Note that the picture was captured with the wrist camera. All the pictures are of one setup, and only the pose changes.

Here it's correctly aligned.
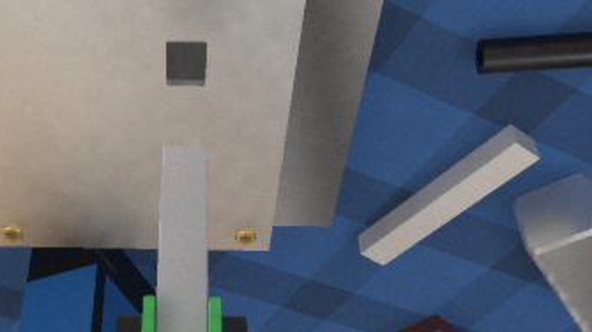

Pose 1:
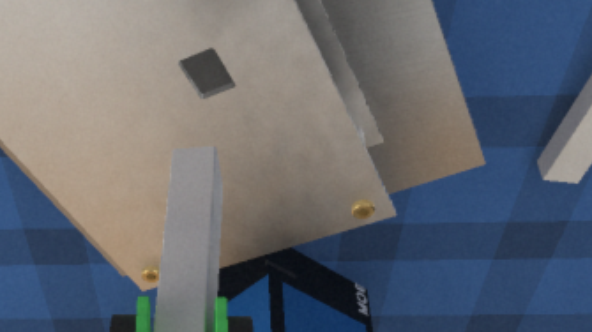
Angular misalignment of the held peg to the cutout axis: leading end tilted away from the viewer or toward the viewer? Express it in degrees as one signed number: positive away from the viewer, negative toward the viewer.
0

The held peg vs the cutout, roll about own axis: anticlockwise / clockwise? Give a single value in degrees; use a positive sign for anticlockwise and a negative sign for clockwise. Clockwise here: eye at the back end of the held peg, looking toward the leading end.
-19

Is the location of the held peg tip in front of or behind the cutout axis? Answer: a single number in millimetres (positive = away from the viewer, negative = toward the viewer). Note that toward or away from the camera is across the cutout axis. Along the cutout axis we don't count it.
-2

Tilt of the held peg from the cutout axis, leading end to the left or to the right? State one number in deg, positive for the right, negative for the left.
2
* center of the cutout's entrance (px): (207, 74)
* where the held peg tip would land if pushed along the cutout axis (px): (200, 65)

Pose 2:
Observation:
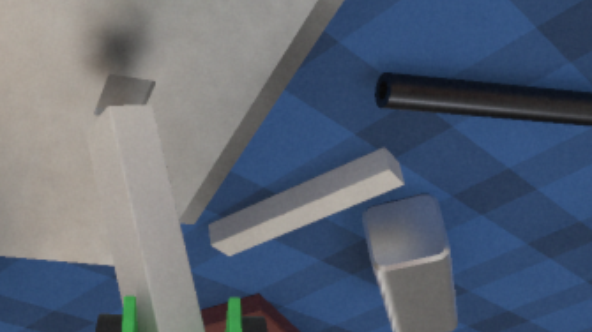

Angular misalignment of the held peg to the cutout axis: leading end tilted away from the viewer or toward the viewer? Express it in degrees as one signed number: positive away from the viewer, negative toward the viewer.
-17

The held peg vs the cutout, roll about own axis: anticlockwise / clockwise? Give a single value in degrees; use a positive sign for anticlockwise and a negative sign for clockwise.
-5

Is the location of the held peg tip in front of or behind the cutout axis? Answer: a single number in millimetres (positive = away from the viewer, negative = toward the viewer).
-3

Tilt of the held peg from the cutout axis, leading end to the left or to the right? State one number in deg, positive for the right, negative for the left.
-9
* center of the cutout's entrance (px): (124, 98)
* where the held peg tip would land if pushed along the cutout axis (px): (116, 83)
